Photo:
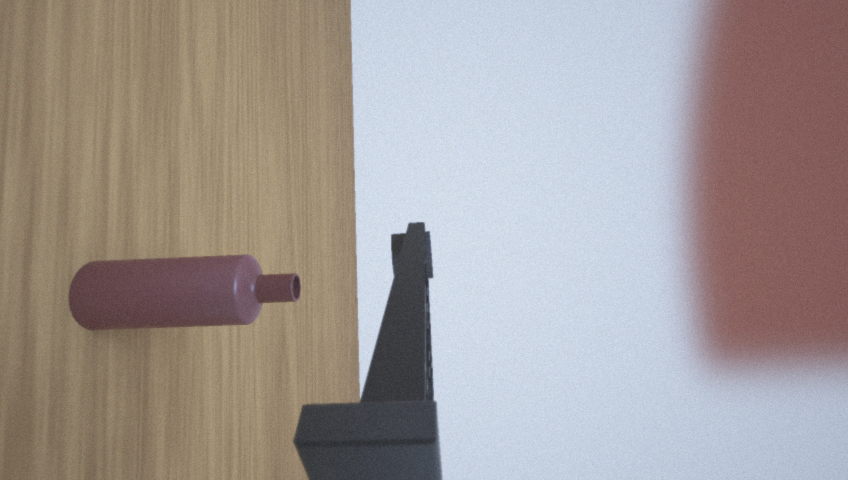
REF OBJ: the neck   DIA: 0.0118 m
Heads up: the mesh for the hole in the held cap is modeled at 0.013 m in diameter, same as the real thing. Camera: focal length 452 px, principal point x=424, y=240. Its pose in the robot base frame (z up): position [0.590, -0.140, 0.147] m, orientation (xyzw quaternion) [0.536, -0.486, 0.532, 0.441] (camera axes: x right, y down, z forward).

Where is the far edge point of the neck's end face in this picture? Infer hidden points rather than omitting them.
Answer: x=301, y=286

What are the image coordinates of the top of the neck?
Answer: x=296, y=287

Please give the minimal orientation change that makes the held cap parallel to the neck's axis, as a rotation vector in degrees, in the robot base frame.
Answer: [-2, -2, 0]

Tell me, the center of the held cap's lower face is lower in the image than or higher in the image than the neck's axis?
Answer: Higher

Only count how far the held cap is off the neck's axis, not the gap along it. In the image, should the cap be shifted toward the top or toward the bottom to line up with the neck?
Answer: Toward the bottom

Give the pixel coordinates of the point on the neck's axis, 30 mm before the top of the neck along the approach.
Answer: x=368, y=284

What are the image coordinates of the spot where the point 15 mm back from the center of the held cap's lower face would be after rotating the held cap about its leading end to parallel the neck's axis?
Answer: x=431, y=255

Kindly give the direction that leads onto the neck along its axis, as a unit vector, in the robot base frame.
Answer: [0.00, 0.00, -1.00]

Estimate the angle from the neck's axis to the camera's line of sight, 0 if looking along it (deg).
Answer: 71.5 deg

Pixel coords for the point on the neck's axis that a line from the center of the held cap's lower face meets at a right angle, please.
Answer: x=395, y=283

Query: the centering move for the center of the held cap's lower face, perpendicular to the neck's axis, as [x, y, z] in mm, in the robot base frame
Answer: [-10.1, -5.6, 0.0]

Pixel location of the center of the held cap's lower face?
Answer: x=393, y=257

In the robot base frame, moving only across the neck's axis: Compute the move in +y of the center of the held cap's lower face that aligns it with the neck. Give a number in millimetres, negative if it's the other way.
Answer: -5.6

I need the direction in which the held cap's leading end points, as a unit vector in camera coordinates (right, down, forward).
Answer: [-1.00, 0.08, 0.00]

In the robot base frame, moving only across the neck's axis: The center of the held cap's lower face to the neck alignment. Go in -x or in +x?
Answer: -x

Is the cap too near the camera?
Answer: Yes

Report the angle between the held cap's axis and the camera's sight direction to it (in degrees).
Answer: 85.7 deg

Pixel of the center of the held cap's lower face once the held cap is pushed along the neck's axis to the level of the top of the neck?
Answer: x=291, y=261

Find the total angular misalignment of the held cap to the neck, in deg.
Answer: 3.0 deg
